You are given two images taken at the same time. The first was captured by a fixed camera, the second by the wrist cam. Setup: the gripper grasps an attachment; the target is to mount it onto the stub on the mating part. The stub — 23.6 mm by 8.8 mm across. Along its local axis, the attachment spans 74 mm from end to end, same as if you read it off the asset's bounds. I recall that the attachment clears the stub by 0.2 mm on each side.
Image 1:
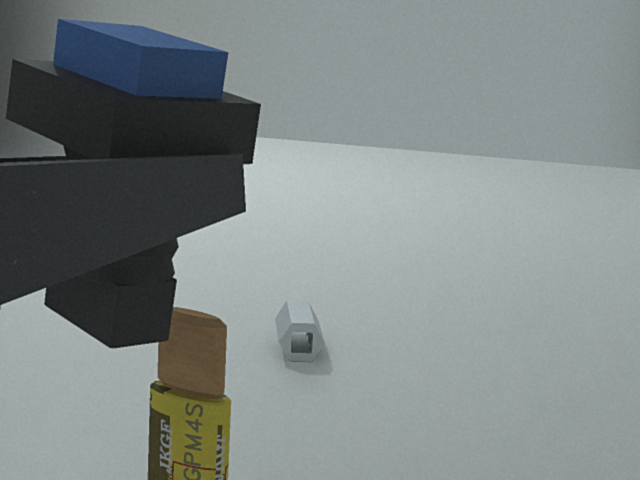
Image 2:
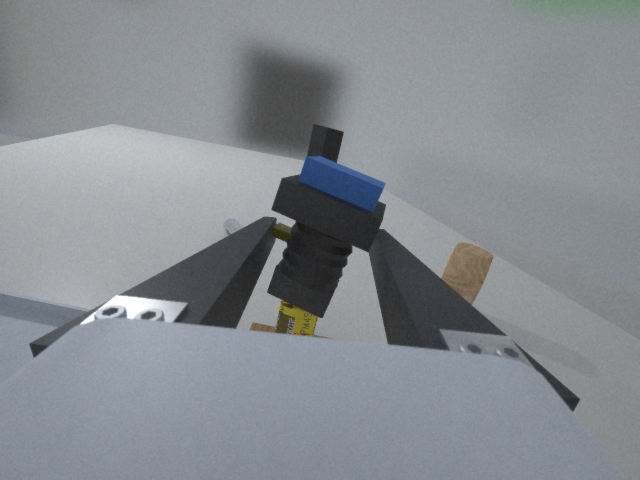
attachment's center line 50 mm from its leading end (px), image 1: (129,131)
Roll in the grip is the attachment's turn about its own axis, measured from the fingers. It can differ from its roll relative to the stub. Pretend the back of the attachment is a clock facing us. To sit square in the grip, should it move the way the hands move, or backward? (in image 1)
It should move backward, 12.4°.
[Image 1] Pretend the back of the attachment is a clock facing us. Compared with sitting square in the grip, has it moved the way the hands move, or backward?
It has moved the way the hands move, 12.4°.
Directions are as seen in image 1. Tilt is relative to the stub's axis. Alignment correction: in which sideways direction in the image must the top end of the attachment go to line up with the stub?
Left
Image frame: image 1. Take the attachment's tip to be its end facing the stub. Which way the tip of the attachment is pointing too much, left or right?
It points too much to the left.
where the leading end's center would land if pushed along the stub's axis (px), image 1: (105,333)
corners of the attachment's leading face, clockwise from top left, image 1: (42,304), (100,298), (170,341), (110,349)
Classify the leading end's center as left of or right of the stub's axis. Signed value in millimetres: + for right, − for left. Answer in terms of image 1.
-23.0
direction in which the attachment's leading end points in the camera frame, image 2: [-0.35, 0.88, 0.33]
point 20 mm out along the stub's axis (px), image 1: (195,242)
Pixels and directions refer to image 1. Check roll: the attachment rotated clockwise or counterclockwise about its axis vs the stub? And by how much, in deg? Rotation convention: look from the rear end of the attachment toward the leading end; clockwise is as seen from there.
clockwise, 12.6°
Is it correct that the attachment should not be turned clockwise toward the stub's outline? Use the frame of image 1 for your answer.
Yes
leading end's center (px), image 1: (105,322)
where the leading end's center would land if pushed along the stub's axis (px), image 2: (298,302)
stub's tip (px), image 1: (192,312)
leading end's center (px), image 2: (299,298)
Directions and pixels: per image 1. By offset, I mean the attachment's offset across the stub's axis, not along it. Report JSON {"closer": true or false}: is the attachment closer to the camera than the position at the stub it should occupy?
{"closer": true}
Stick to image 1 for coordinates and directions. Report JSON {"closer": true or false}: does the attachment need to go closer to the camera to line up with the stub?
{"closer": false}
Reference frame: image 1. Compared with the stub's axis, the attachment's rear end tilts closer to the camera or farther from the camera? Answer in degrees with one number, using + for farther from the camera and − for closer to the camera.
-4.6
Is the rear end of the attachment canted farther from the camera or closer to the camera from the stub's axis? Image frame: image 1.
closer
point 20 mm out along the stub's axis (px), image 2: (313,248)
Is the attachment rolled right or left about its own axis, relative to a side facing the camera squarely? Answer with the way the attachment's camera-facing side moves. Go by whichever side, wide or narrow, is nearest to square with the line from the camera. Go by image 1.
right
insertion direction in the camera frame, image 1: [-0.05, 0.98, 0.19]
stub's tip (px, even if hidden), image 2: (307,275)
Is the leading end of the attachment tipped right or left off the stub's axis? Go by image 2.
left
